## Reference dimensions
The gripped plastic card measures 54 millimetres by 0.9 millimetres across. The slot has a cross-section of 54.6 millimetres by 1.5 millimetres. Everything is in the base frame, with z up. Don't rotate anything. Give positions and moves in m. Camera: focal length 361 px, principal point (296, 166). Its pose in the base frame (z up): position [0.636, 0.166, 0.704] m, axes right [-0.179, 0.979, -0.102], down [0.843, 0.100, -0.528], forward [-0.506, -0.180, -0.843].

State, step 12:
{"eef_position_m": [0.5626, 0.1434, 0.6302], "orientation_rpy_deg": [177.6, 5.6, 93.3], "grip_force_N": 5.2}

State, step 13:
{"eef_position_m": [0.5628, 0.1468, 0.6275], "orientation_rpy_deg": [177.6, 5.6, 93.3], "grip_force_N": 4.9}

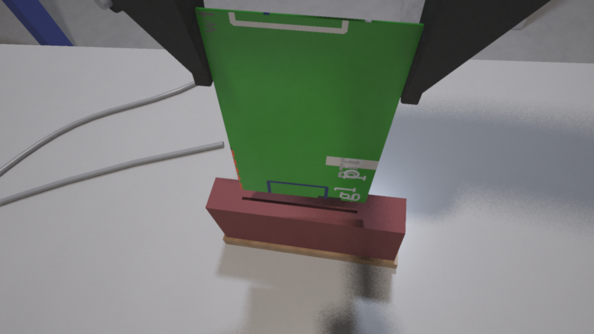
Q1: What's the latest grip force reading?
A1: 4.9 N
